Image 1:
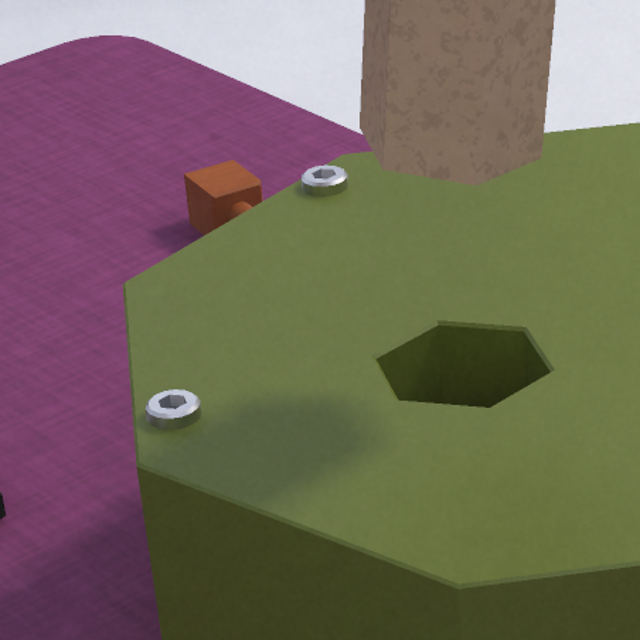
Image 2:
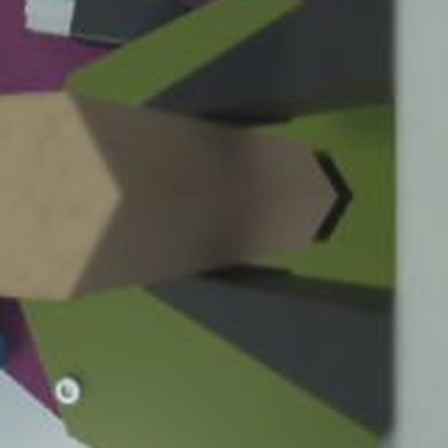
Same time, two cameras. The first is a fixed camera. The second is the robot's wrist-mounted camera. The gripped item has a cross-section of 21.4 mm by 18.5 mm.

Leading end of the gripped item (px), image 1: (449, 142)
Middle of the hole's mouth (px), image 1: (462, 362)
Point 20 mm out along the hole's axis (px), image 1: (454, 212)
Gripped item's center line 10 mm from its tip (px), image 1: (455, 61)
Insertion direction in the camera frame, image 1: [0.04, 0.83, 0.55]
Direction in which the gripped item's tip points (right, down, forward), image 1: [-0.07, 0.82, 0.57]
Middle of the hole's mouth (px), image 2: (299, 195)
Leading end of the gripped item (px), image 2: (276, 196)
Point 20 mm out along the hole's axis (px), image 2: (284, 195)
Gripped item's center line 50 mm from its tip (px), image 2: (163, 195)
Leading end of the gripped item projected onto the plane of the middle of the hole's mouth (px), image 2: (299, 196)
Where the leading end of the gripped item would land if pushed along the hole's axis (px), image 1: (462, 362)
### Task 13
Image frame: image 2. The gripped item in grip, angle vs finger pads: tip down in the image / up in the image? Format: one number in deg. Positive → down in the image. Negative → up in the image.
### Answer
0
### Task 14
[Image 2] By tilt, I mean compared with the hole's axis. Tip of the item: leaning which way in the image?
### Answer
Right
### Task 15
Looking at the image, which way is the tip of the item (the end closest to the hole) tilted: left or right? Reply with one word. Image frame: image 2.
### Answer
right
